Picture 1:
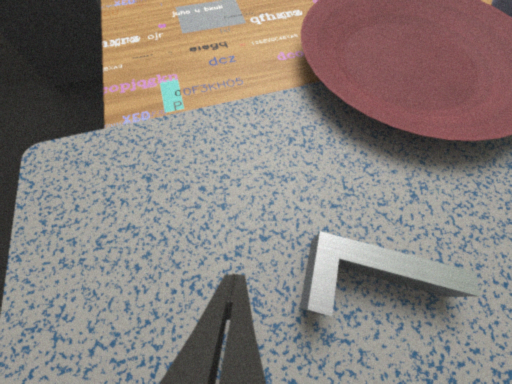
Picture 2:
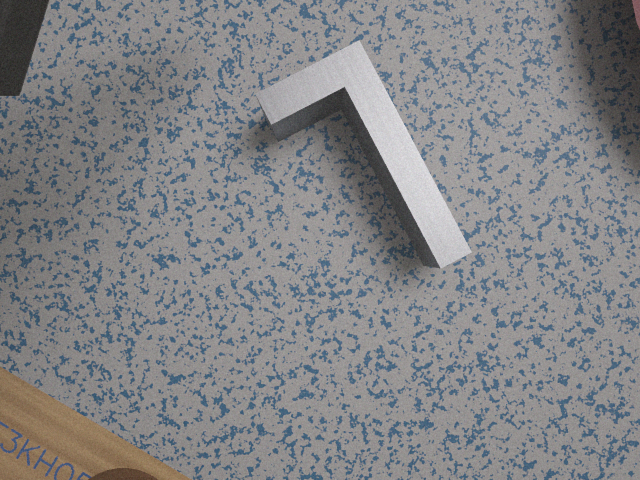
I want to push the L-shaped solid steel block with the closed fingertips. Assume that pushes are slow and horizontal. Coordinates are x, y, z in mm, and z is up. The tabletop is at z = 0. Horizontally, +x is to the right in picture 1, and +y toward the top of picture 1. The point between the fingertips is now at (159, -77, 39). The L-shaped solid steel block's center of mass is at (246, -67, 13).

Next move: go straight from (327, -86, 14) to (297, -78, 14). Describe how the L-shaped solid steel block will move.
It slides along with almost no turn.
